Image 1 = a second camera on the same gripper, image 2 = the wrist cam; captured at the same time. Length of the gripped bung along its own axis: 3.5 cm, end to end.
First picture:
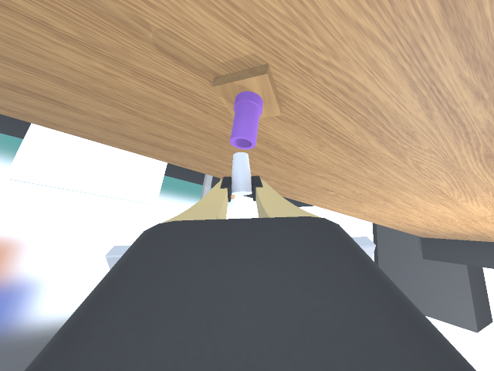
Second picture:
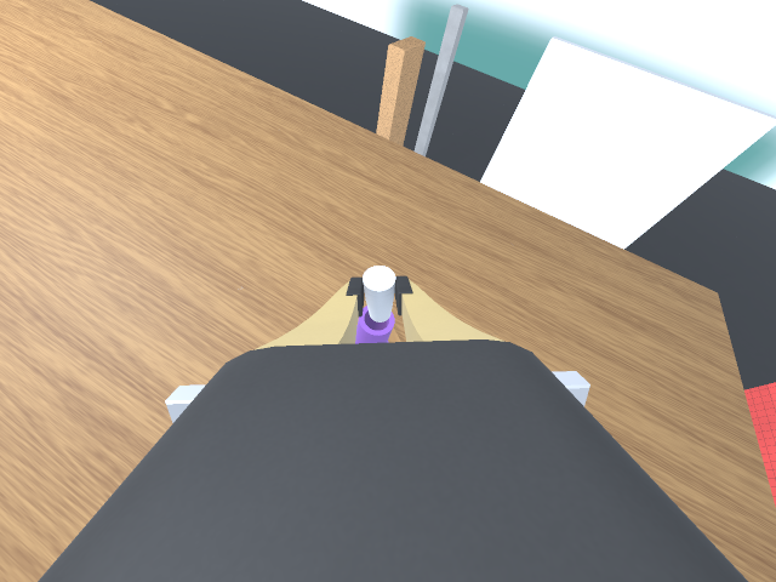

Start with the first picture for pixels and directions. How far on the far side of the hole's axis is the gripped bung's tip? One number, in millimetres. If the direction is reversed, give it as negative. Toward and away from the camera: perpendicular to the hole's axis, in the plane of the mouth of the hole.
-3.1
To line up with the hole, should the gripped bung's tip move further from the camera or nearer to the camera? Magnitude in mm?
3.1 mm further
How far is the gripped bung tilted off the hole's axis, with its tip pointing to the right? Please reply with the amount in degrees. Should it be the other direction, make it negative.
-10
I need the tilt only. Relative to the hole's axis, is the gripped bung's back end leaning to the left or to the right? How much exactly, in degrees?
10° right
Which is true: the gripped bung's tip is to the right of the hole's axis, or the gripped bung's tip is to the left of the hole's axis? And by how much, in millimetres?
0.3 mm left
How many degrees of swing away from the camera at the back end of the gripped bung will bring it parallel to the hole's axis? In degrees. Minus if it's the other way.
0
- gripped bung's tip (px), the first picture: [240, 155]
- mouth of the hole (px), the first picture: [242, 143]
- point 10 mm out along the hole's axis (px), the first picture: [241, 153]
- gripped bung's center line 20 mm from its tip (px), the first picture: [241, 176]
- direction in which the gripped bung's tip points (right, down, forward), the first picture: [-0.03, -0.97, 0.24]
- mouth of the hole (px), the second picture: [376, 319]
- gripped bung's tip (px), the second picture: [380, 312]
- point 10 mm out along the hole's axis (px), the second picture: [379, 311]
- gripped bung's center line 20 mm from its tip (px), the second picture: [379, 294]
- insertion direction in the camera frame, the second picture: [-0.17, 0.57, 0.81]
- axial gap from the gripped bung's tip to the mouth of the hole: 13.3 mm
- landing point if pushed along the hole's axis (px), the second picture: [377, 323]
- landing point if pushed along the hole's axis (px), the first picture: [242, 141]
